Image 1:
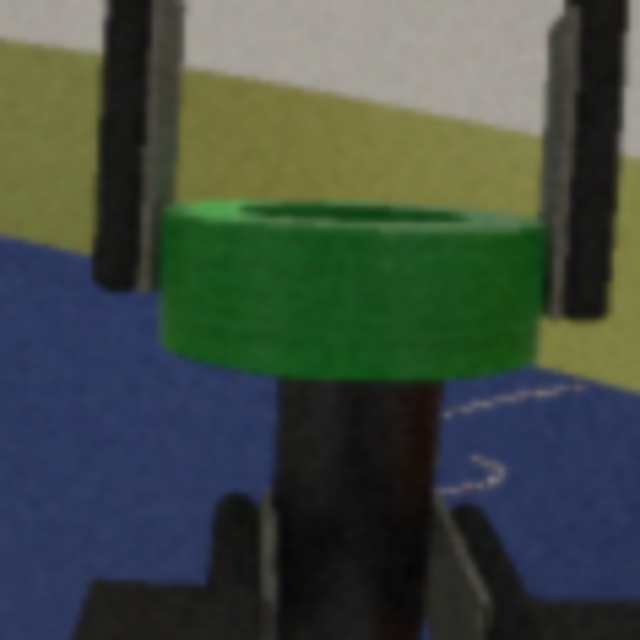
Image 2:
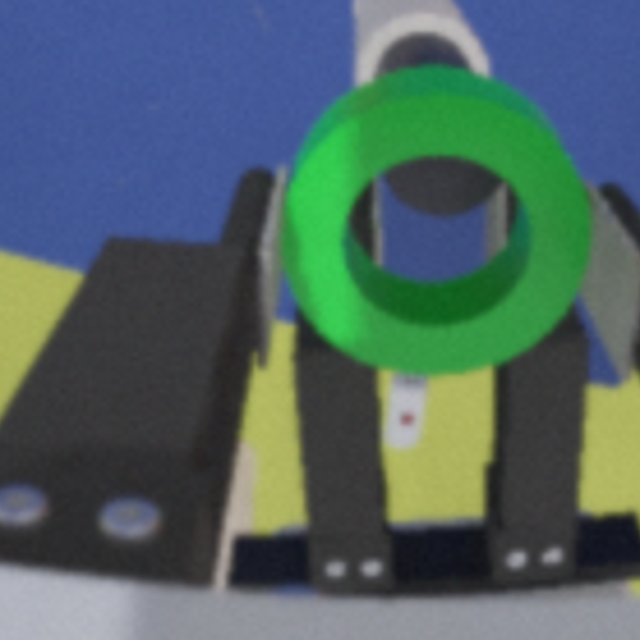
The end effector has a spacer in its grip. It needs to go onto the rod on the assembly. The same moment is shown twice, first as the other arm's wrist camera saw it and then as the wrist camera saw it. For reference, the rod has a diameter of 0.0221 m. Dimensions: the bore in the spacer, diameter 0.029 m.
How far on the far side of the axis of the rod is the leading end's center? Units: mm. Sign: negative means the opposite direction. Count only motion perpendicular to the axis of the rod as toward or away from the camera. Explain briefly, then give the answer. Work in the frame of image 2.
Image 2: leading end at (432, 203), rod at (445, 155)
Image 1: leading end at (349, 344), rod at (362, 360)
Let g be the gap along the axis, d the offset away from image 2's camera, and s the offset to the right in image 2
s ≈ -4.1 mm
In image 2 it looks 7.2 mm out along the axis: 0.3 g + 0.95 d + 0.04 s = 7.2
In image 1 it looks 2.0 mm out along the axis: 0.99 g - 0.13 d + 0.04 s = 2.0
Solving: g = 3.1 mm, d = 6.8 mm
So: 6.8
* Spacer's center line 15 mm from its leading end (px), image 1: (353, 225)
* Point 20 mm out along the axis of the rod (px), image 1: (372, 209)
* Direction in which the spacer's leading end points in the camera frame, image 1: [-0.03, 0.97, 0.23]
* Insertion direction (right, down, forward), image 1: [-0.05, 0.98, 0.18]
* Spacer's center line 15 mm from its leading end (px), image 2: (436, 239)
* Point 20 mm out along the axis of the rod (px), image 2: (456, 193)
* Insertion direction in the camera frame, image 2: [-0.02, -0.21, 0.98]
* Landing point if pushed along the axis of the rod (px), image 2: (431, 197)
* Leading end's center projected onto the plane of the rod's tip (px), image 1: (347, 368)
